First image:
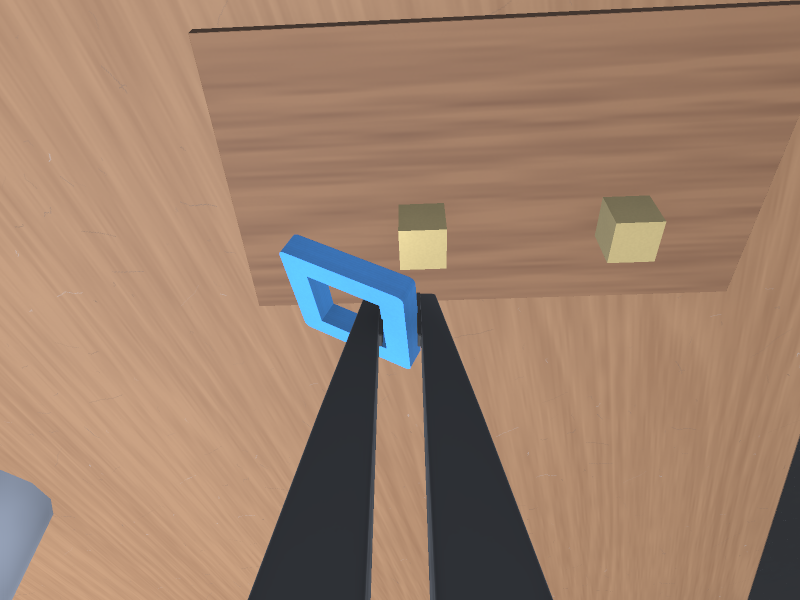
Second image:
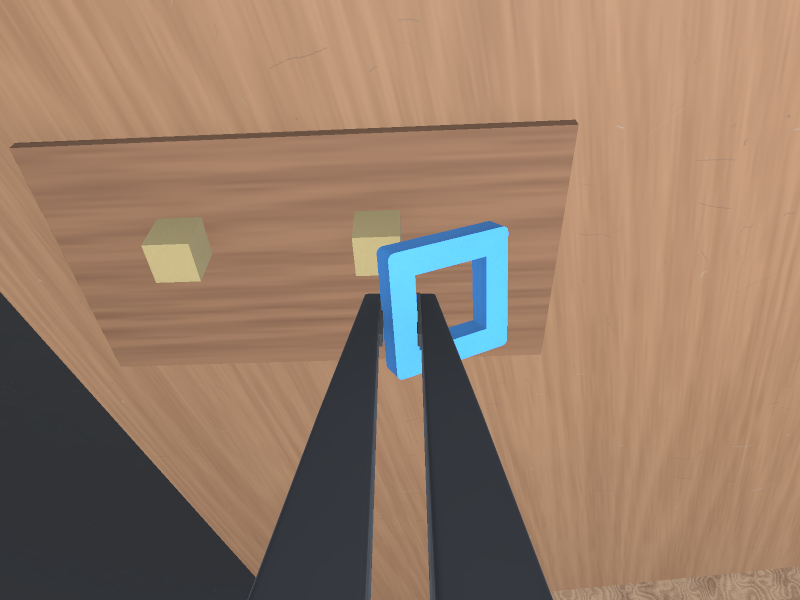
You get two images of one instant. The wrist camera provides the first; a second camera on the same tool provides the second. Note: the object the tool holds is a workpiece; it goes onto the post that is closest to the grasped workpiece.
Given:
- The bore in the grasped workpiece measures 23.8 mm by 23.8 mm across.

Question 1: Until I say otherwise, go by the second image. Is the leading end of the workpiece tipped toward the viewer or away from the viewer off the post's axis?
Away

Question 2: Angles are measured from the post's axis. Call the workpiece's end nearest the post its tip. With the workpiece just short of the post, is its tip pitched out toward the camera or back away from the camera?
Back away from the camera

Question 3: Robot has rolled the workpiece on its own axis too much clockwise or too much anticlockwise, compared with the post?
clockwise

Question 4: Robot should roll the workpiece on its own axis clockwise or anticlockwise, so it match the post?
anticlockwise

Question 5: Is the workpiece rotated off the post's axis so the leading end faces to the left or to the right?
Left

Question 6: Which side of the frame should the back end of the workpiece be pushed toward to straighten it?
Left

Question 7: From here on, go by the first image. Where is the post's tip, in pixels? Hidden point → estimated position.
(422, 250)

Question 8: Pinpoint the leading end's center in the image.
(360, 295)

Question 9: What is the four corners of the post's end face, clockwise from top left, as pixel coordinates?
(398, 231), (447, 229), (446, 268), (400, 270)

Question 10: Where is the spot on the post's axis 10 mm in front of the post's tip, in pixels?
(423, 268)

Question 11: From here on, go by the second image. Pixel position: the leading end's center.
(439, 295)

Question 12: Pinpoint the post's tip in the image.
(377, 256)

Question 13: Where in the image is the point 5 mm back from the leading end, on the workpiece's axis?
(448, 300)

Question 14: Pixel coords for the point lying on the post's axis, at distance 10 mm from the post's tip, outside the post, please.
(376, 275)

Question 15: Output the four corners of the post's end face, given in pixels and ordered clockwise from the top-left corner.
(351, 238), (399, 236), (401, 274), (356, 276)

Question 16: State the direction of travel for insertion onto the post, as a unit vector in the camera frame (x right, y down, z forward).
[0.00, -0.65, 0.76]

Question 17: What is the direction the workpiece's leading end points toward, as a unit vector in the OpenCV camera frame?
[-0.46, -0.35, 0.82]

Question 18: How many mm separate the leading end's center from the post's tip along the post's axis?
22 mm

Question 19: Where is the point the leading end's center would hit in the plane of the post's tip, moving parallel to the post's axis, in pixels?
(436, 253)

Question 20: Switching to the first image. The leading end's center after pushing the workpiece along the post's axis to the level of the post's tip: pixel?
(363, 253)

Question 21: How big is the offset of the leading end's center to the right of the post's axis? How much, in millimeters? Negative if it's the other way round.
-20

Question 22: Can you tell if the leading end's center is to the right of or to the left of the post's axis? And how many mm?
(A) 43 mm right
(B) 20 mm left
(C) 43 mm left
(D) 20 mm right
B

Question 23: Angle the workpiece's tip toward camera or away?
away

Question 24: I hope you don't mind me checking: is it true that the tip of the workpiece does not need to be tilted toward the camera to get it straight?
Yes
